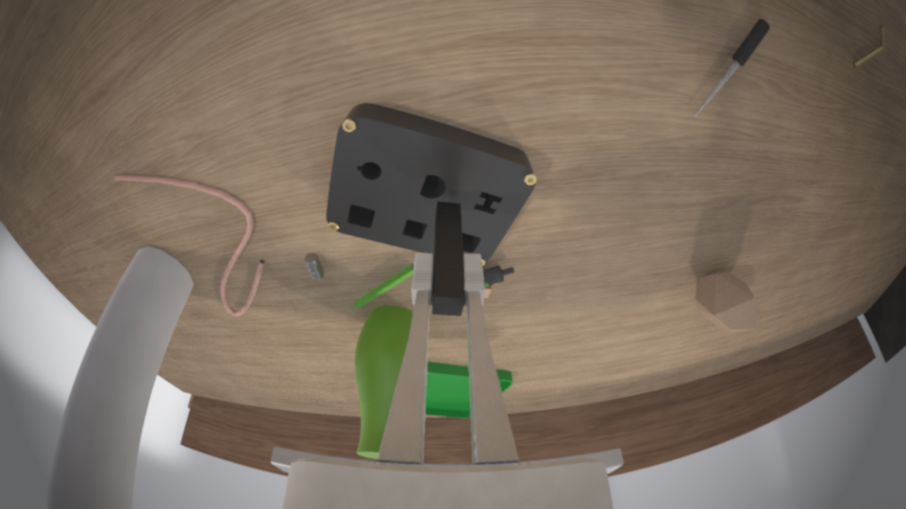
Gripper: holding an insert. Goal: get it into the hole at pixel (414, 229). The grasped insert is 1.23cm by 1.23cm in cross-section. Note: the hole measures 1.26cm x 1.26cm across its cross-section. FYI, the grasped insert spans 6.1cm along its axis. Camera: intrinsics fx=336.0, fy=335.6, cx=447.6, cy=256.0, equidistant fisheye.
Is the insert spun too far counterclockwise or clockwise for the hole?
Counterclockwise
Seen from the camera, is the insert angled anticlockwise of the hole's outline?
Yes
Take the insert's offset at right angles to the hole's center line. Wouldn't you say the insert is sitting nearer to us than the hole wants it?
Yes
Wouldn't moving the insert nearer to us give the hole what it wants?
No
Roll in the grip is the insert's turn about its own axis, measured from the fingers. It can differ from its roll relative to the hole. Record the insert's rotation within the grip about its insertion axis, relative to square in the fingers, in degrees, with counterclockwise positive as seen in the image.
-6°
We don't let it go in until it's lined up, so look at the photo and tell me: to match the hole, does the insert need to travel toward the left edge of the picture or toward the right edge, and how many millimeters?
Toward the left edge, 18 mm
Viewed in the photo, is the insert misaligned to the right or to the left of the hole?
Right
